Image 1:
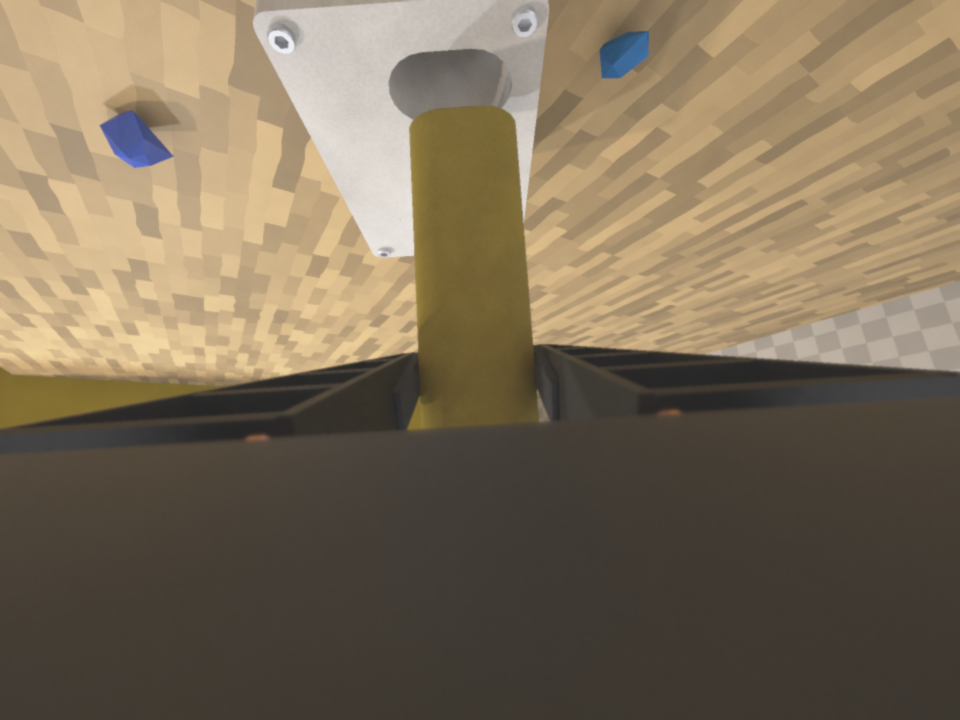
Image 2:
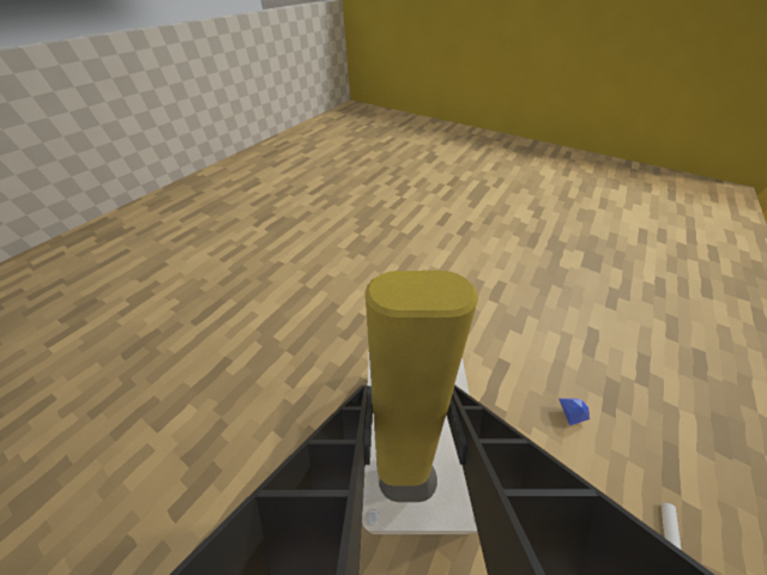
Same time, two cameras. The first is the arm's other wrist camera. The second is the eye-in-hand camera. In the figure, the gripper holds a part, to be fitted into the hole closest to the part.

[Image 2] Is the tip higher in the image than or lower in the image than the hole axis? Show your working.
Tip at (403, 467), hole at (407, 478)
Gap along the axis ≈ 9.1 mm
Pushed straight in, it lands at (402, 470)
Its miss has a component of 7.5 px toward the top of the picture
Scale that way ≈ 2.12 px/mm
Offset = 7.5 / 2.12 = 3.5 mm
Answer: Higher
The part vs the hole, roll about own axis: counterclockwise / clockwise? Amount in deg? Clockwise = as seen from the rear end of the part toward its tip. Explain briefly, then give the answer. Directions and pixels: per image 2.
Across its tip, its midline runs from (379, 467) to (427, 467)
Matched to the hole, that would run from (379, 467) to (427, 467)
So it's rolled about 0°
Answer: 0 deg
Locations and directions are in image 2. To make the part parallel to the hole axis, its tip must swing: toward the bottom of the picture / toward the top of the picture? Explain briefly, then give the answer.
Tip at (403, 467)
50 mm back along its center line: (407, 425)
If it were straight, that would be at (409, 442)
The difference has a component of 17.4 px toward the top of the picture
At about 2.6 px/mm, that's 17.4 / 2.6 = 6.7 mm
Its rear end leans asin(6.7 / 50) = 8° that way, so its tip points toward the bottom of the picture
Answer: Up
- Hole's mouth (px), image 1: (450, 89)
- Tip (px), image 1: (462, 127)
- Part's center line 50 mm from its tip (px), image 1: (473, 308)
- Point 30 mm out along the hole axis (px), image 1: (454, 185)
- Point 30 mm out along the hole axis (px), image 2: (411, 466)
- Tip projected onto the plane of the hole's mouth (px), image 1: (461, 100)
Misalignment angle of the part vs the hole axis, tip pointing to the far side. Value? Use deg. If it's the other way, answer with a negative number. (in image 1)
-8
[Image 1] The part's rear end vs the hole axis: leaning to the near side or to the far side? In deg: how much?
Far side, 8 deg
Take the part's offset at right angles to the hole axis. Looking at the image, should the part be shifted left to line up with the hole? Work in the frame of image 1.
Yes
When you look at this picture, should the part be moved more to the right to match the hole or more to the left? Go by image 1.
left
